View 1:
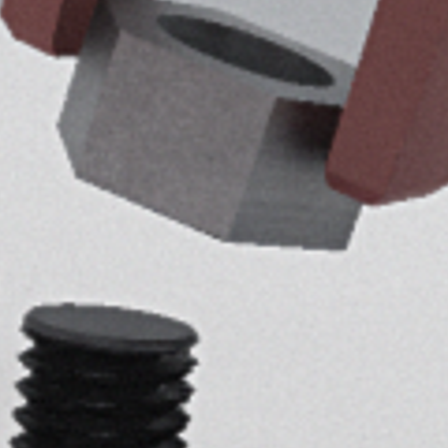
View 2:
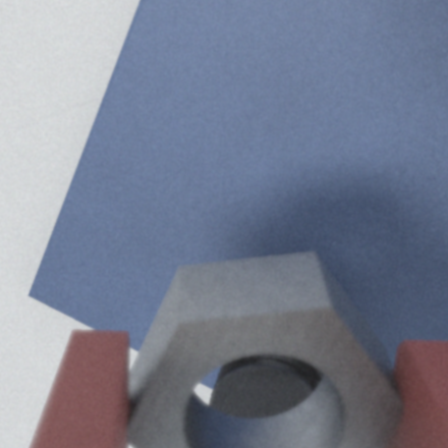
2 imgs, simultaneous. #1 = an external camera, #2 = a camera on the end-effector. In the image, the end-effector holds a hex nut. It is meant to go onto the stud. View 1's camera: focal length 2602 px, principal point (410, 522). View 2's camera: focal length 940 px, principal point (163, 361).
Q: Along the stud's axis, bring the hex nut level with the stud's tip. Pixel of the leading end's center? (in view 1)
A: (185, 303)

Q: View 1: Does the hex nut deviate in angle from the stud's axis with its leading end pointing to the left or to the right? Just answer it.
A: left

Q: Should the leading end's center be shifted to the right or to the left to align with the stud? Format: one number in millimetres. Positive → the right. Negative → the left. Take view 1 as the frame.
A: -6.3

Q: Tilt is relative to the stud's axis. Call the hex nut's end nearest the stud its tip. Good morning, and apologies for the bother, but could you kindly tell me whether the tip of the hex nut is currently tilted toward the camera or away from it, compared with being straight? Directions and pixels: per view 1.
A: Away

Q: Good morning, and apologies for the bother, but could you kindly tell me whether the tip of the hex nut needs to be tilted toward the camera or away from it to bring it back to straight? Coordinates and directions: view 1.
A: Toward

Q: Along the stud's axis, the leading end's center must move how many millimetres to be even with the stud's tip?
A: 10.4 mm

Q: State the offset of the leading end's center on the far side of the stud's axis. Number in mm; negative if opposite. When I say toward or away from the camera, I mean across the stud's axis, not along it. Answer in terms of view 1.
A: +13.1

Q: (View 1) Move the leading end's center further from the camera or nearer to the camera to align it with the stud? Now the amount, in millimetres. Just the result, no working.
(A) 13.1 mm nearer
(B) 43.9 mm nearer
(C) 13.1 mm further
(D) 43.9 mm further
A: A

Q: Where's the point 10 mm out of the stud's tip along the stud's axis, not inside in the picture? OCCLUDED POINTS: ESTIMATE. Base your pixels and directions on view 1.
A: (125, 207)

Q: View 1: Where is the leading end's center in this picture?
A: (199, 190)

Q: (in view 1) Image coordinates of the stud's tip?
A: (112, 321)

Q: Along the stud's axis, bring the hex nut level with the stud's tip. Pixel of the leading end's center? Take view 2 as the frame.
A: (269, 319)

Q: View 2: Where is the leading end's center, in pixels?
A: (255, 358)

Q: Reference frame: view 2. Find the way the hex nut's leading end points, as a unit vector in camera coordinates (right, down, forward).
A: [0.02, -0.50, 0.86]

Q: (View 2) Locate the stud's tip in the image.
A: (264, 418)

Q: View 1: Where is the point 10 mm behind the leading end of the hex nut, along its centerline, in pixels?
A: (233, 88)

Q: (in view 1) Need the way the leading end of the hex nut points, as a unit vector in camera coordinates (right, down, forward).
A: [-0.34, 0.88, 0.34]
